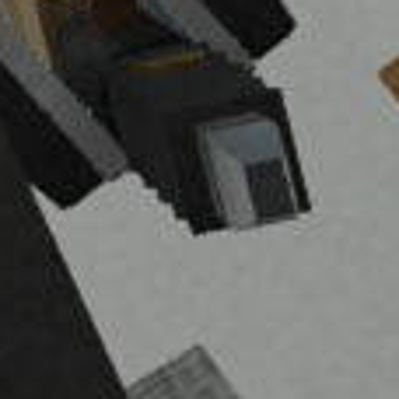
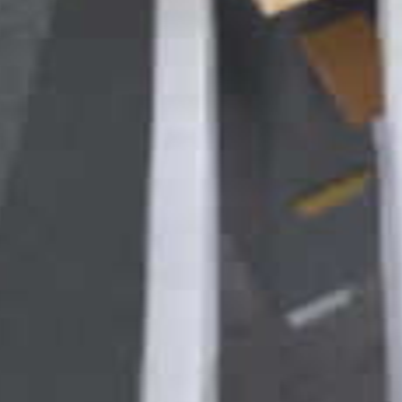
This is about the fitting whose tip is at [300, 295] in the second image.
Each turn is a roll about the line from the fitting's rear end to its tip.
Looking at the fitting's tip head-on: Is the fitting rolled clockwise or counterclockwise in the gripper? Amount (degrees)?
27° clockwise
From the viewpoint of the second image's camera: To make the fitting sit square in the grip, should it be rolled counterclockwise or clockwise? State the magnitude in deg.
27° clockwise
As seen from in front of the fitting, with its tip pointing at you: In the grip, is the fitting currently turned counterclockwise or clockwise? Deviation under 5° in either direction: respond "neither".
Clockwise
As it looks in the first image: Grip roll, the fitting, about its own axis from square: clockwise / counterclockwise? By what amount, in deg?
27° clockwise
